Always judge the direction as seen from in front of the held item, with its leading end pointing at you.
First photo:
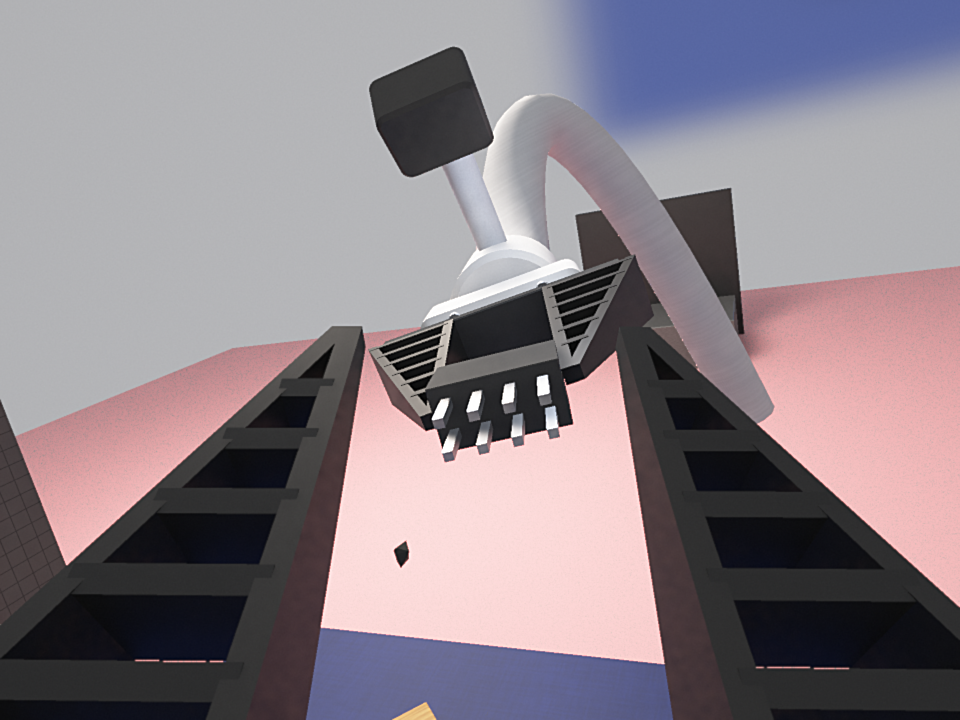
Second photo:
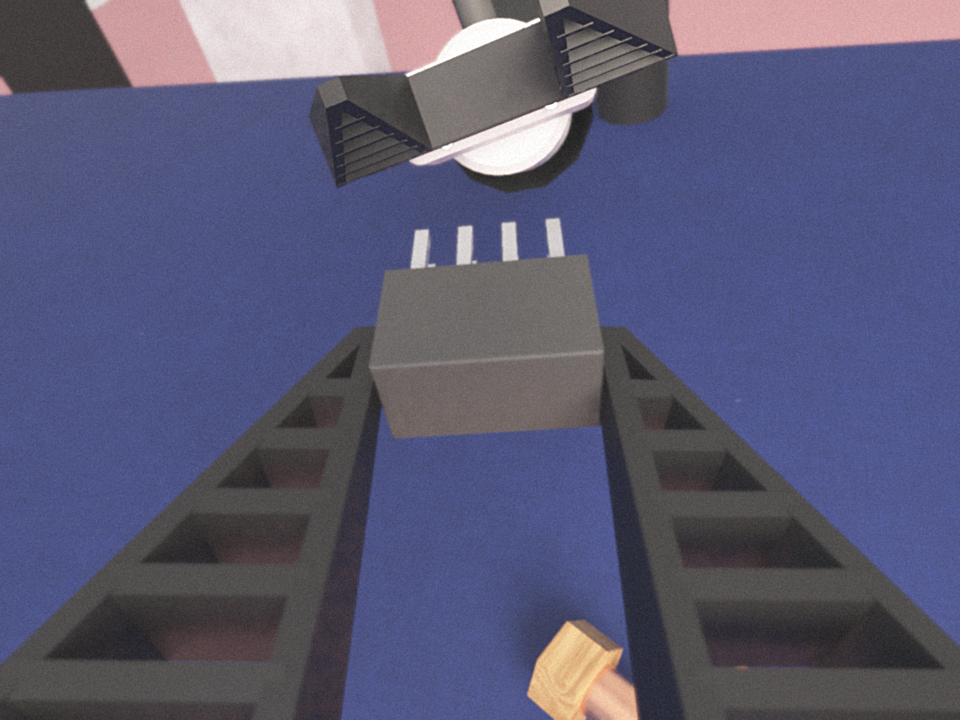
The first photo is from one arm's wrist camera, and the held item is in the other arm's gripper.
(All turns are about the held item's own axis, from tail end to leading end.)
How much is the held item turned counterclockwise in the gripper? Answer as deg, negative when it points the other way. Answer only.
-6

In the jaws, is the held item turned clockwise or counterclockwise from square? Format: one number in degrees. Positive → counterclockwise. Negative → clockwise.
-6
